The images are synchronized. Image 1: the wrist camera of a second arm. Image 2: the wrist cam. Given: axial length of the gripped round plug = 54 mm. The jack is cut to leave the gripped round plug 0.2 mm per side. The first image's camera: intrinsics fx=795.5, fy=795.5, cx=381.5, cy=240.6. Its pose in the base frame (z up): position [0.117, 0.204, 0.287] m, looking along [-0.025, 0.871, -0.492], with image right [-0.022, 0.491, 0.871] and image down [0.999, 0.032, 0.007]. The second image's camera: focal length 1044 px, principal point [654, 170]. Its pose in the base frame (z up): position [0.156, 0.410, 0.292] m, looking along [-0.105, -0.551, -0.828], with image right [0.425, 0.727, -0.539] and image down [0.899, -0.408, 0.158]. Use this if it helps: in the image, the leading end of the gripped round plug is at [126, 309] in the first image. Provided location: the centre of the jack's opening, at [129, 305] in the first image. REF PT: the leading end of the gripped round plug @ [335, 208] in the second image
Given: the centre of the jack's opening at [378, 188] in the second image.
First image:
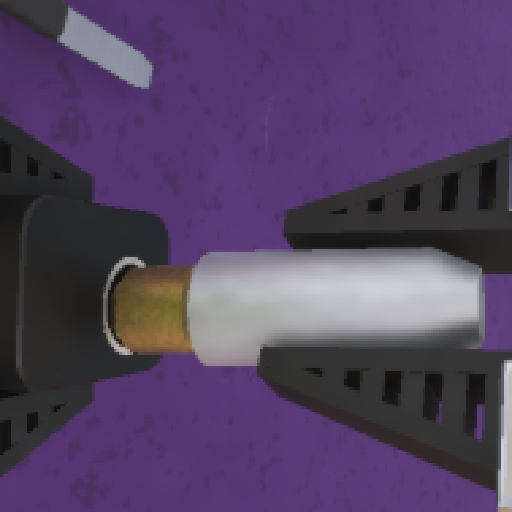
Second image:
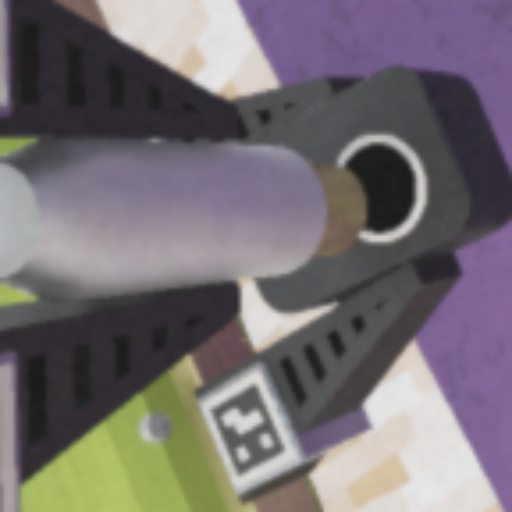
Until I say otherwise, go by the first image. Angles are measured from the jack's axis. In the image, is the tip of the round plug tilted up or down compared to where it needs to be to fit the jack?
down
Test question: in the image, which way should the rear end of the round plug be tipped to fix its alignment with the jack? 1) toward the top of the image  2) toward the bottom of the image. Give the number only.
2
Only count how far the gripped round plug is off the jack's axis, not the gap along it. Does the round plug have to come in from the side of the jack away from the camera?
No
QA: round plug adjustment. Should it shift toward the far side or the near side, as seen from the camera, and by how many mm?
Far side, 6.0 mm
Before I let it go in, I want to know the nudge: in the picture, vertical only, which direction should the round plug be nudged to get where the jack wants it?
Up
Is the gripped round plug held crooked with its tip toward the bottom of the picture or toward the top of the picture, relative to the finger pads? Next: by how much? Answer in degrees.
down, 2°
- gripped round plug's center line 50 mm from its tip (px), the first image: [452, 306]
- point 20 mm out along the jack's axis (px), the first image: [246, 308]
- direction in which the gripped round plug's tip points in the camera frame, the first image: [-0.98, 0.03, 0.20]
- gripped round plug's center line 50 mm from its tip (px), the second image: [32, 219]
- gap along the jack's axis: 3.0 mm
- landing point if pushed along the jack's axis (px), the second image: [347, 207]
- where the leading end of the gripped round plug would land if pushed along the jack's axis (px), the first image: [108, 309]
